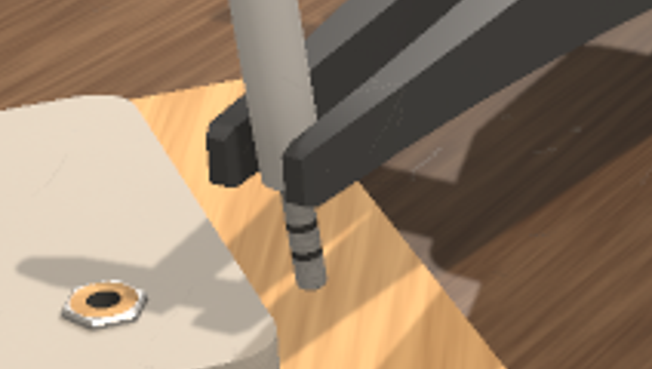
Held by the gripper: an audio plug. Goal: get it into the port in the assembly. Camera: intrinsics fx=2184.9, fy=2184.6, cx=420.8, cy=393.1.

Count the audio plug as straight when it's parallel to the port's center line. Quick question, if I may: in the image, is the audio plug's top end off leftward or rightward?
It is off 5° leftward.

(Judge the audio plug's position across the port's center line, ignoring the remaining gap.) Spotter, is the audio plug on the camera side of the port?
Yes

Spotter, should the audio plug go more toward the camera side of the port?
No

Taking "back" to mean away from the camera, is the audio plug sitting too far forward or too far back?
too far forward

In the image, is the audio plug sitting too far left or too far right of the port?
Right

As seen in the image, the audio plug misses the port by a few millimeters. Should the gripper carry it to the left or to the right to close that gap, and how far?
To the left, 23.4 mm

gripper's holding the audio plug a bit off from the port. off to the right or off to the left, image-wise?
to the right
